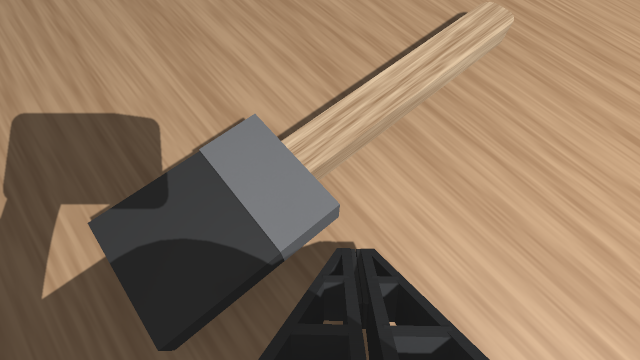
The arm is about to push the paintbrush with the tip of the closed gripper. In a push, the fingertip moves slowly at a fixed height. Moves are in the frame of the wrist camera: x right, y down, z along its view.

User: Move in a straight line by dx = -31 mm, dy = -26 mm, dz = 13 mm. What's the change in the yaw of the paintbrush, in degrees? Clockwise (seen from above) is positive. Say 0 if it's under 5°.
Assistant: 14

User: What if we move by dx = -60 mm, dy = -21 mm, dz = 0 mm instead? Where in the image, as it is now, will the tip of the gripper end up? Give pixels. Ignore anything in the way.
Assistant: [179, 198]

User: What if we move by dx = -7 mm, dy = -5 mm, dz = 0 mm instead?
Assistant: [335, 246]

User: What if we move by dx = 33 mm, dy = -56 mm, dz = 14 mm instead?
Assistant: [436, 104]

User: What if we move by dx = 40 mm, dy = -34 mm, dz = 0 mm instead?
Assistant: [472, 160]
